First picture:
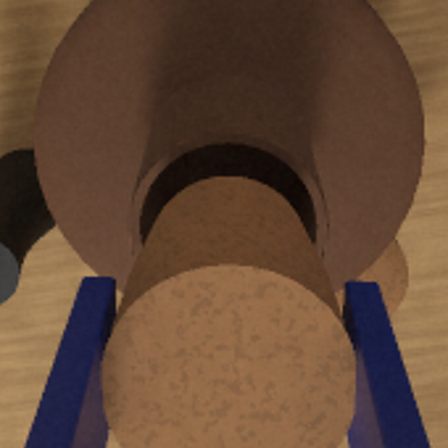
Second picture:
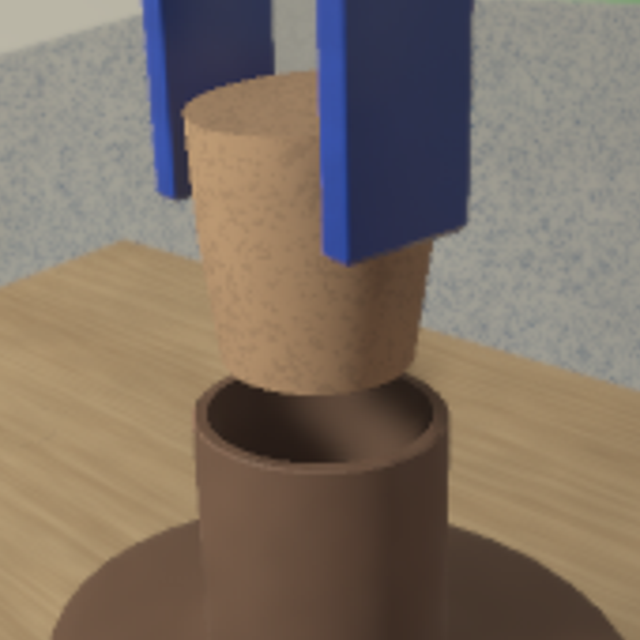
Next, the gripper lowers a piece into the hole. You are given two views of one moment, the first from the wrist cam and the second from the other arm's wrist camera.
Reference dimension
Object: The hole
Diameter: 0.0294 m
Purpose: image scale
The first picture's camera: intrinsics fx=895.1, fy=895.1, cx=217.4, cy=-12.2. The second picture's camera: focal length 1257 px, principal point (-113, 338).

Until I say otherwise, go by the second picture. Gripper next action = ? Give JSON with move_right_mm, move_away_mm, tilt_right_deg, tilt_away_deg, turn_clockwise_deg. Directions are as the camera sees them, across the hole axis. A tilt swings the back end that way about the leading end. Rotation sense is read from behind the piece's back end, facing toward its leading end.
{"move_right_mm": -0.1, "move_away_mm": 0.0, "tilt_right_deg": 0, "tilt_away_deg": 0, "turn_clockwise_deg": 0}
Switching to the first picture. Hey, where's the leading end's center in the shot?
(228, 251)
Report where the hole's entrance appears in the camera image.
(228, 227)
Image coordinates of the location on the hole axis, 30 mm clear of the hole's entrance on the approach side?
(227, 325)
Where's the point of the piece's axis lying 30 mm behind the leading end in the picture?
(229, 363)
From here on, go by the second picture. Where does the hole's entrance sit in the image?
(316, 409)
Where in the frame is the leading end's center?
(315, 352)
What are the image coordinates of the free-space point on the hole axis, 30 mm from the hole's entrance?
(311, 201)
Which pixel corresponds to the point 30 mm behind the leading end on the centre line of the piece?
(310, 136)
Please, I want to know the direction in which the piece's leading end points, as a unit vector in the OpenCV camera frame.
[0.16, 0.91, 0.39]
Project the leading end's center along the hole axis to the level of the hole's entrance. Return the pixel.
(317, 409)
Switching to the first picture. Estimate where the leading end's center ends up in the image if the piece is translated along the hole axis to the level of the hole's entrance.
(228, 227)
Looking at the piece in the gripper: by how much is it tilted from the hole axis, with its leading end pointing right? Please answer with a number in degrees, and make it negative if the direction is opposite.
0
